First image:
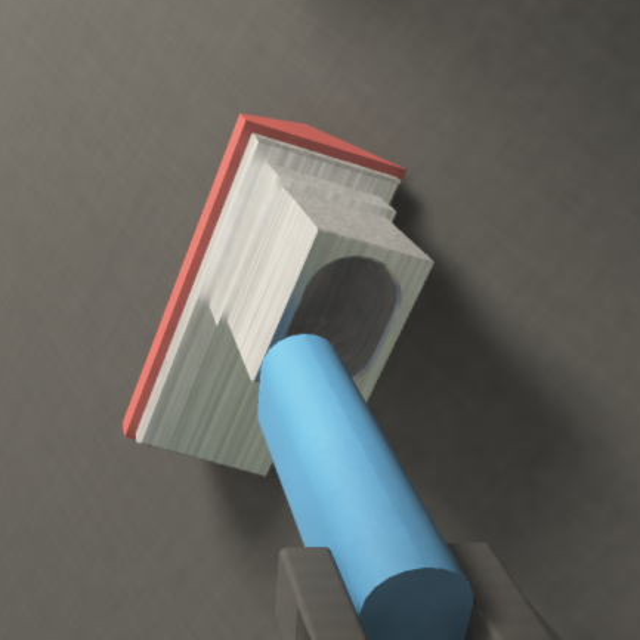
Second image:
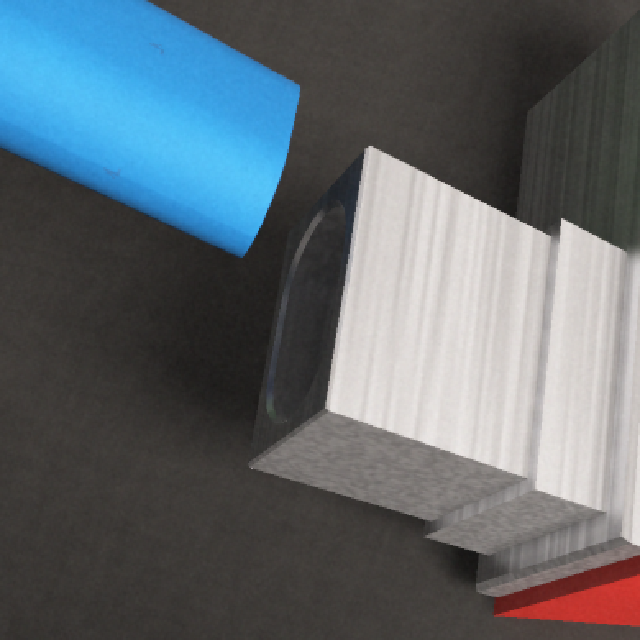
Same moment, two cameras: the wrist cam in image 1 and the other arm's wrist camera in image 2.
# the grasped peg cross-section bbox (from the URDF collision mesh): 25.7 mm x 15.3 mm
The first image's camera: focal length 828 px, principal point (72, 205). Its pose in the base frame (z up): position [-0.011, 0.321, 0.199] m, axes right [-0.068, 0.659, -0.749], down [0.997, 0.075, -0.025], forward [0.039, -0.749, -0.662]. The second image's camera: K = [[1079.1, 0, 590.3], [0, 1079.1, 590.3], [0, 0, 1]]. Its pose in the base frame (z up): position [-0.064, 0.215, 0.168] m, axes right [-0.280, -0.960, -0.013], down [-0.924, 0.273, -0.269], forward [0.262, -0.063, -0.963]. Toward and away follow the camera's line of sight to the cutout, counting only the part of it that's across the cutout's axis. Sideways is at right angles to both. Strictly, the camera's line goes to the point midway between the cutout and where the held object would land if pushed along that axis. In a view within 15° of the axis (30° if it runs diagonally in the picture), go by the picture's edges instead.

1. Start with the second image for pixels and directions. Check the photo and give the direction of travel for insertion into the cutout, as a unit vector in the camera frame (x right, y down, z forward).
[0.79, 0.22, 0.57]
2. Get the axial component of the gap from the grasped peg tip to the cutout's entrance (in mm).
9.5
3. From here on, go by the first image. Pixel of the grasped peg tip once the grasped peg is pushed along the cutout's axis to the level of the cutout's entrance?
(286, 365)
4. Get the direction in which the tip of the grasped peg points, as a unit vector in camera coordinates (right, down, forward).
[-0.04, -0.42, 0.91]
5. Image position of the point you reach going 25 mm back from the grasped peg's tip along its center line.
(339, 480)
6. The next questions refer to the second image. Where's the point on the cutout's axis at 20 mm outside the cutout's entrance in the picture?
(144, 248)
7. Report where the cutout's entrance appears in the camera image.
(304, 311)
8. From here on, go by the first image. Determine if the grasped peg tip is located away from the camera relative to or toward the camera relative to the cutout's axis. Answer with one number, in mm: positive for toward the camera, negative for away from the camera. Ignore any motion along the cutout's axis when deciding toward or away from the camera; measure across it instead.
-2.6
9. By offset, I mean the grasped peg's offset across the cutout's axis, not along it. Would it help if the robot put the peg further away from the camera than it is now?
No
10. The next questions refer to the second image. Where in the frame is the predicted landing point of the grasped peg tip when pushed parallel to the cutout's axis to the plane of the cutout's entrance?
(342, 204)
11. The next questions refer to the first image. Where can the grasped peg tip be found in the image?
(297, 389)
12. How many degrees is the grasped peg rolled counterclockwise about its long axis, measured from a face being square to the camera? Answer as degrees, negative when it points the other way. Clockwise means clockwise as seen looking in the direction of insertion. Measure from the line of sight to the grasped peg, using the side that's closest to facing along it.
-24
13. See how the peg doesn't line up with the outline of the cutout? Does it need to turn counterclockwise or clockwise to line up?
clockwise
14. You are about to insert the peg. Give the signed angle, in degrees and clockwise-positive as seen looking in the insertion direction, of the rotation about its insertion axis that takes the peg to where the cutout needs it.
+19°
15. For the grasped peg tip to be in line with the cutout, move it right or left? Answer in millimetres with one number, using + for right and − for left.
14.0
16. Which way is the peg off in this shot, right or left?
It's off to the left.
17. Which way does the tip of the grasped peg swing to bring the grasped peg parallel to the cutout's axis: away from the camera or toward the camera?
away
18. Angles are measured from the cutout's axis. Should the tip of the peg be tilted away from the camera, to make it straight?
Yes
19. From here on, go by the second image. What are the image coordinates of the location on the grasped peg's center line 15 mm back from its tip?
(142, 106)
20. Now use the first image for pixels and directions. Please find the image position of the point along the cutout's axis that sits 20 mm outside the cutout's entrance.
(375, 373)
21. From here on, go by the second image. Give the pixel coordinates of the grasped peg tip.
(269, 170)
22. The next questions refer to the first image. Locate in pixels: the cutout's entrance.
(341, 323)
